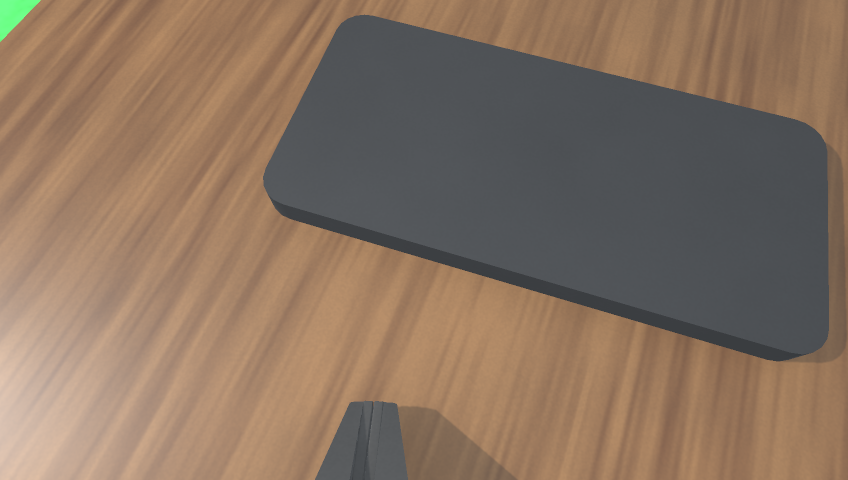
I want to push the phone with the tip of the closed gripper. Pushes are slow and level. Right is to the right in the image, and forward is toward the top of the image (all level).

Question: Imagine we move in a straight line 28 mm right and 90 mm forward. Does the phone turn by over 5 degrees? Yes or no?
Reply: Yes

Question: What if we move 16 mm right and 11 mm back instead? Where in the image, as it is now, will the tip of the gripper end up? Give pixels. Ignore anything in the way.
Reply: [444, 463]
